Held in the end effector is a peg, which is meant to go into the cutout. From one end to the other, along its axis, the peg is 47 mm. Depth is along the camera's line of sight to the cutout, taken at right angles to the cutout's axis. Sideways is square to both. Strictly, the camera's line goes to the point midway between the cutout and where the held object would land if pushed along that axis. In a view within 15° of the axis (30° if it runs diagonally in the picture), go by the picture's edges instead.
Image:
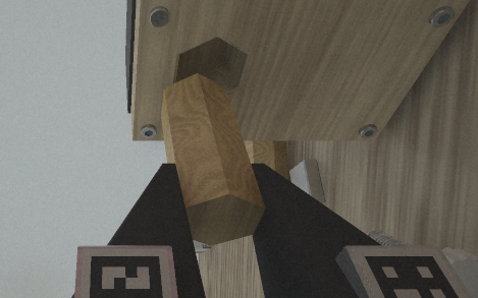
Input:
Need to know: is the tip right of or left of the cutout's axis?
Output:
left
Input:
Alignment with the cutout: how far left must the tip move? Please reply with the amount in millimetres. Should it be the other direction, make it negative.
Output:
-8
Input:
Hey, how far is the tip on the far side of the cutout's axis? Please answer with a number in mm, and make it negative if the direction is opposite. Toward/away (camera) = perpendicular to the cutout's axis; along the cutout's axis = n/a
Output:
8
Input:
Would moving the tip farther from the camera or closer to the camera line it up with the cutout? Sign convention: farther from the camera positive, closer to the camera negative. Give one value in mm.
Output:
-8
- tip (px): [192, 101]
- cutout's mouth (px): [210, 72]
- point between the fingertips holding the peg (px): [209, 173]
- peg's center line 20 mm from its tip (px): [202, 144]
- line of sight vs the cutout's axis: 37°
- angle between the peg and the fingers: 0°
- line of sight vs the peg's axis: 40°
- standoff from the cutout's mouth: 2 mm
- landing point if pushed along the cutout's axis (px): [191, 97]
